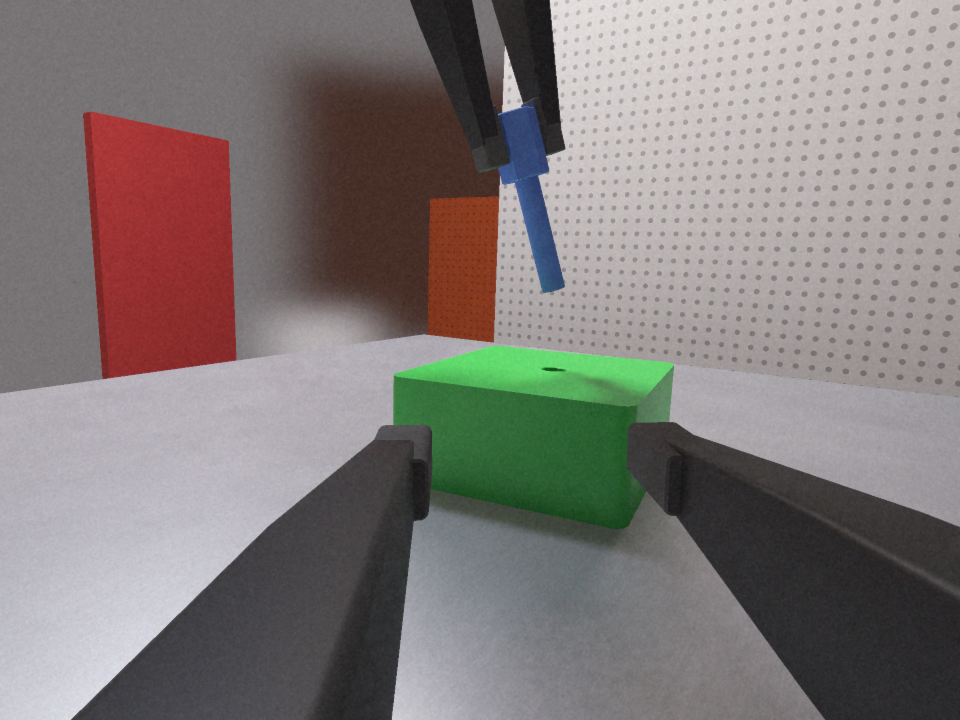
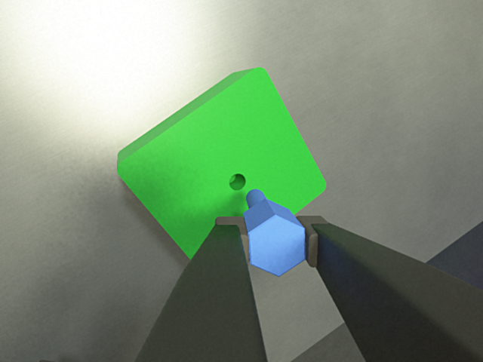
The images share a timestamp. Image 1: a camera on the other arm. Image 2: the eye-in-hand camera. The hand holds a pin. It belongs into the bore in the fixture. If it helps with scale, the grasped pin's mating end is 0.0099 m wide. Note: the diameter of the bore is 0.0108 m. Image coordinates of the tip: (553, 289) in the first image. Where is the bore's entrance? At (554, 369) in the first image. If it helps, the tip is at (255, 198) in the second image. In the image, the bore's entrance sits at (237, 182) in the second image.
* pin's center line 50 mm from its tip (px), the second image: (267, 225)
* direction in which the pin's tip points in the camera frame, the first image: [0.27, 0.94, 0.23]
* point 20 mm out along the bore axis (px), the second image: (249, 190)
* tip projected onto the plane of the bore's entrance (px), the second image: (234, 182)
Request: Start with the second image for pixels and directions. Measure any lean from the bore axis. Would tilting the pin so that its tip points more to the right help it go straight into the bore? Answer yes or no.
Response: no
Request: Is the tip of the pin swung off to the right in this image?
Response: Yes.
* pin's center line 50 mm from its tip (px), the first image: (524, 170)
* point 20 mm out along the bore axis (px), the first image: (556, 323)
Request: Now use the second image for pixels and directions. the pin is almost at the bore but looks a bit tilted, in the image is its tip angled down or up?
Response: its tip is angled down.
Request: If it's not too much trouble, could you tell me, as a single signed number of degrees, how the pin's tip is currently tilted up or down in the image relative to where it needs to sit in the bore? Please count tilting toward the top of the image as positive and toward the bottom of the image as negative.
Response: -6°
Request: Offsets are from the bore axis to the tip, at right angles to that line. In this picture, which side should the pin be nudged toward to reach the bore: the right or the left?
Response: It should be nudged toward the right.
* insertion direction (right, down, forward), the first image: [-0.03, 0.99, 0.16]
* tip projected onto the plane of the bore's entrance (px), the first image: (549, 369)
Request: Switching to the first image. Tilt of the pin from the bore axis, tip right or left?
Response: right
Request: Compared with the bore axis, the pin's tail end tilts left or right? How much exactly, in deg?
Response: left, 17°
